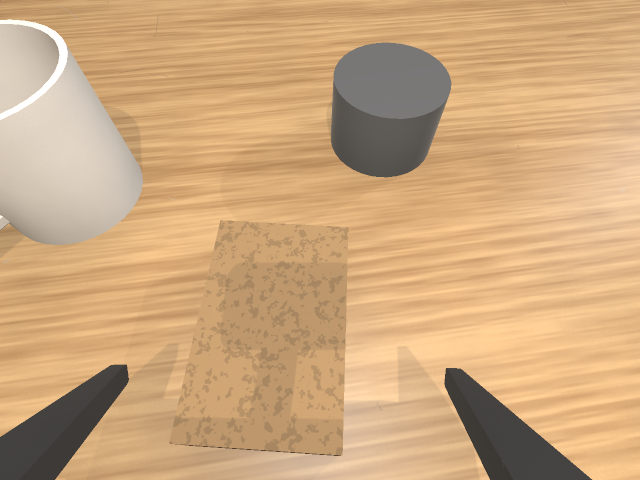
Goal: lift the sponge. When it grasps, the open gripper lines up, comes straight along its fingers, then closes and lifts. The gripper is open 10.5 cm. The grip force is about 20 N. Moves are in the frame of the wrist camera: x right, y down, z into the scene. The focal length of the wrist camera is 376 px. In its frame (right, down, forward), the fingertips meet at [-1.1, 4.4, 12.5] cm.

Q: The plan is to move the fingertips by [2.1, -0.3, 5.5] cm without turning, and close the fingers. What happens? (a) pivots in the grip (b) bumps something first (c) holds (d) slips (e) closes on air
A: b

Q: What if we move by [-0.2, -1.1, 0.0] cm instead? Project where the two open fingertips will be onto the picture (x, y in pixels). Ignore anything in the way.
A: [121, 340] and [437, 343]

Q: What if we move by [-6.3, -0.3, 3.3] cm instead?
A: [19, 336] and [269, 339]

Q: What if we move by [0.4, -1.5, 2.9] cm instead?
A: [173, 311] and [430, 314]

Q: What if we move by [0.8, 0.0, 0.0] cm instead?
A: [152, 372] and [469, 375]

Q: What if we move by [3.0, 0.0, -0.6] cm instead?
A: [214, 378] and [547, 381]
